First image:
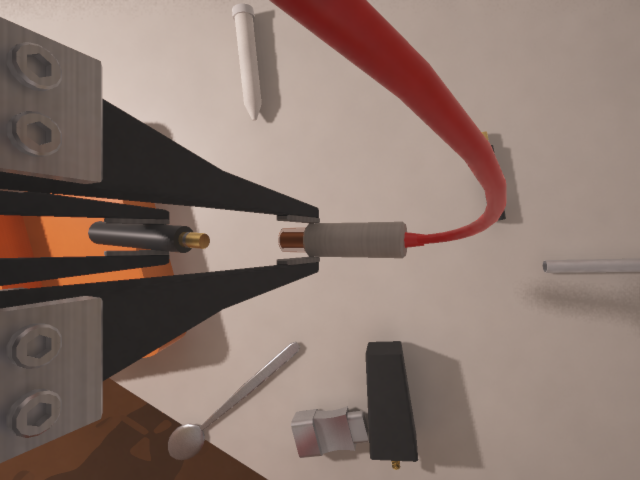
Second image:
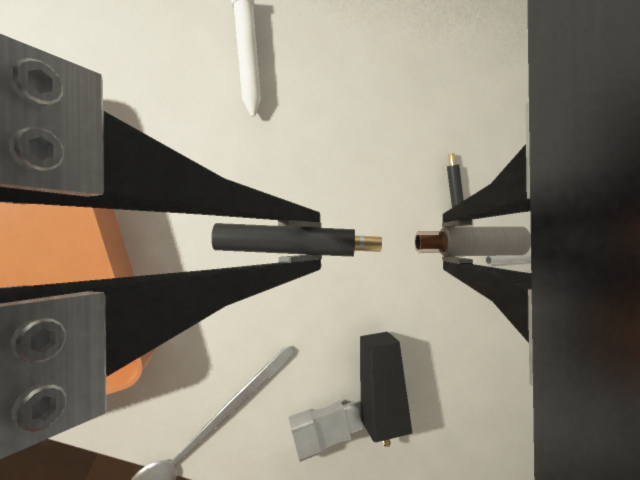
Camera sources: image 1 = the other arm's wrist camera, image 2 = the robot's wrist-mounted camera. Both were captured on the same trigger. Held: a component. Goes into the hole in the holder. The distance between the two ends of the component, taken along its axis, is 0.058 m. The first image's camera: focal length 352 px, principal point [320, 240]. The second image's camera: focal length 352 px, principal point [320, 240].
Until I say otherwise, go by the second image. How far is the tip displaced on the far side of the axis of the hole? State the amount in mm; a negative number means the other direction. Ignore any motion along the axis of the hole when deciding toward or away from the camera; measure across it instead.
-20.0
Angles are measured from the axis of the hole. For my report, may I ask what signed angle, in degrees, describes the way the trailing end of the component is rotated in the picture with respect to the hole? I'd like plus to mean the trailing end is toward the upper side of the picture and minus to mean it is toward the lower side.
+3°
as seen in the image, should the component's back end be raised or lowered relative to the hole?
it should be lowered.
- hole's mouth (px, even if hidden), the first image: [283, 239]
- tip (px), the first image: [204, 241]
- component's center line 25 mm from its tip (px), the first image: [154, 237]
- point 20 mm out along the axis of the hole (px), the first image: [238, 239]
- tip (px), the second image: [380, 244]
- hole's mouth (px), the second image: [417, 242]
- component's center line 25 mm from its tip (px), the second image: [309, 240]
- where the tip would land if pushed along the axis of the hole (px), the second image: [436, 243]
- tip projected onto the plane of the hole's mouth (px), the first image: [254, 241]
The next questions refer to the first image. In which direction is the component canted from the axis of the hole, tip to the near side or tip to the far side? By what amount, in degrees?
5 deg to the near side
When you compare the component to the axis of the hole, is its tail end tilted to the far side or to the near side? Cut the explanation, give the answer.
far side
